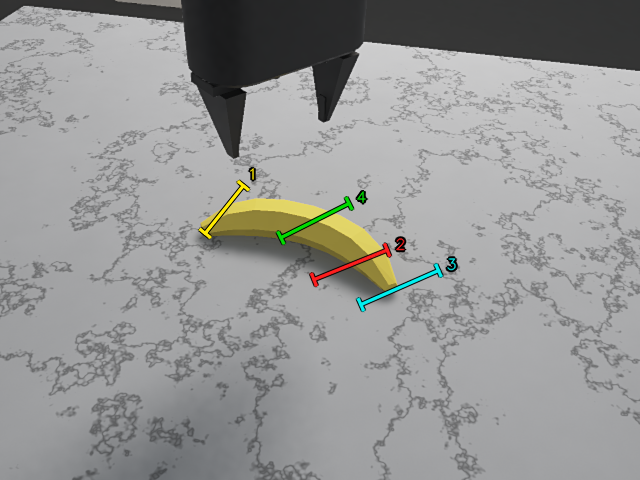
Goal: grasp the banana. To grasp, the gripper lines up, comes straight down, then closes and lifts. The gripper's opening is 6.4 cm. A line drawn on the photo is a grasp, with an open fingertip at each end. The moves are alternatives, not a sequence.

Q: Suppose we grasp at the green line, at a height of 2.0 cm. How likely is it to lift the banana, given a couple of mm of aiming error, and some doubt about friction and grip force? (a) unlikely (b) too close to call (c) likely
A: a

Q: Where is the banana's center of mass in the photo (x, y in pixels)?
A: (305, 231)

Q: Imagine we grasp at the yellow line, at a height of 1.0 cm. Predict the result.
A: It slips out of the fingers as they lift.
